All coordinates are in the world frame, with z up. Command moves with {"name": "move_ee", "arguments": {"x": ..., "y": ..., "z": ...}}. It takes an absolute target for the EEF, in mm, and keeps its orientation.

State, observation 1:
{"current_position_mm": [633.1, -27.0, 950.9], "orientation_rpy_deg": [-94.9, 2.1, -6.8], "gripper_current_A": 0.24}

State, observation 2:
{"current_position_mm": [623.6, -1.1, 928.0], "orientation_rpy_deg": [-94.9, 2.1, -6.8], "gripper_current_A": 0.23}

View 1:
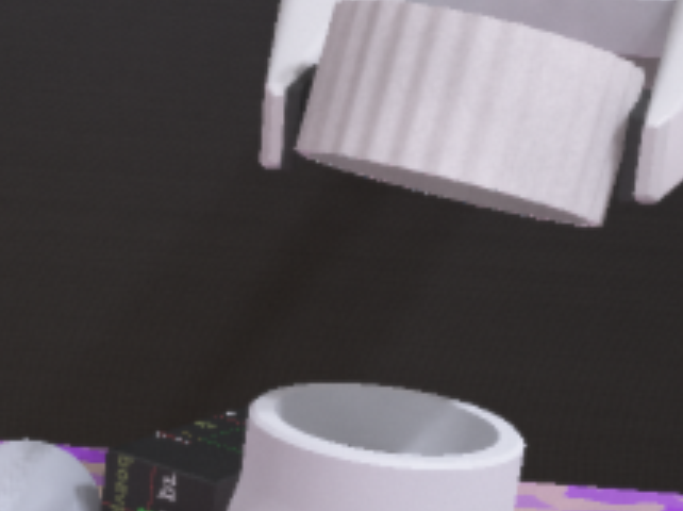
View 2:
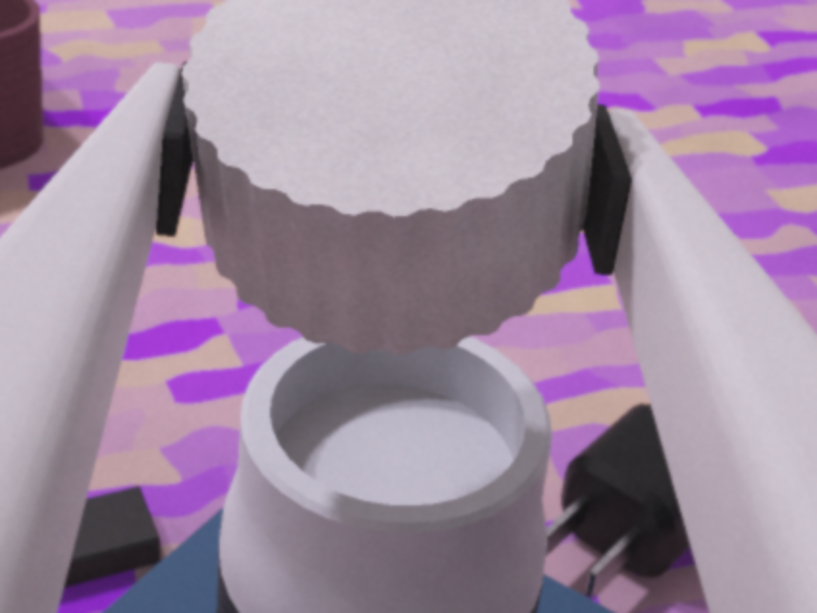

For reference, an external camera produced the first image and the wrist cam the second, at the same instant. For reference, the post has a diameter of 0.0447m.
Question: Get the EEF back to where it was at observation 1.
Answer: {"name": "move_ee", "arguments": {"x": 633.1, "y": -27.0, "z": 950.9}}
